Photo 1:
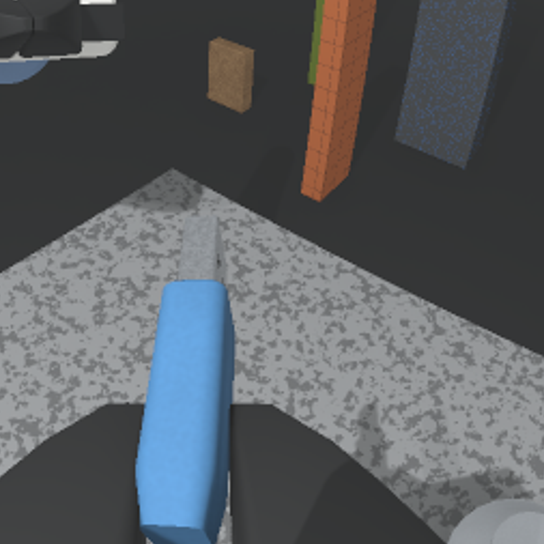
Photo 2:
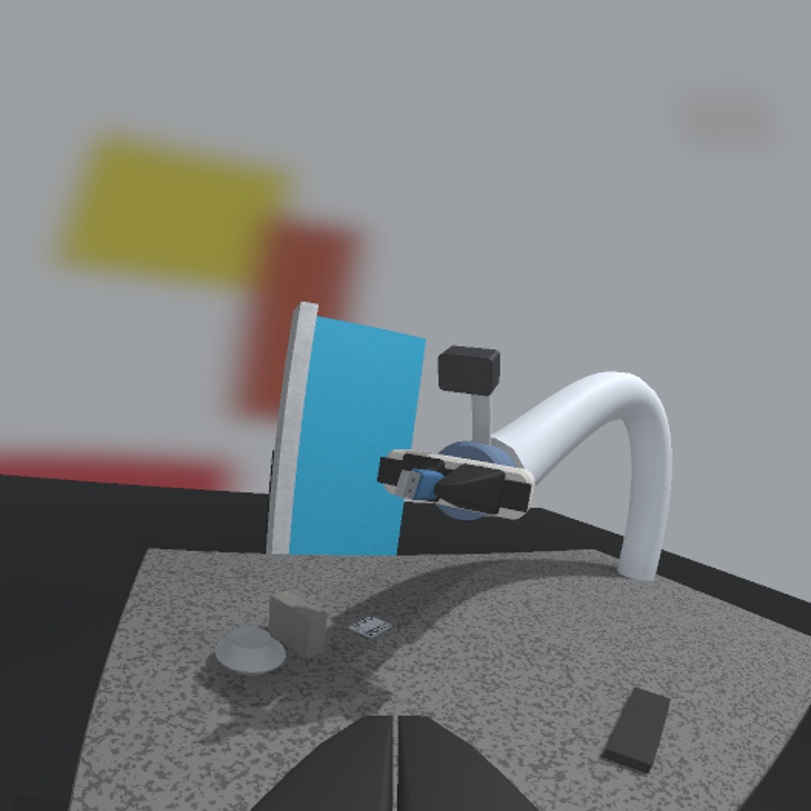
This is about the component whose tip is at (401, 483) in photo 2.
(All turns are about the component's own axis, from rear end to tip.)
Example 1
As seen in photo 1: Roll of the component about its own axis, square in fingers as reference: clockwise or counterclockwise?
counterclockwise
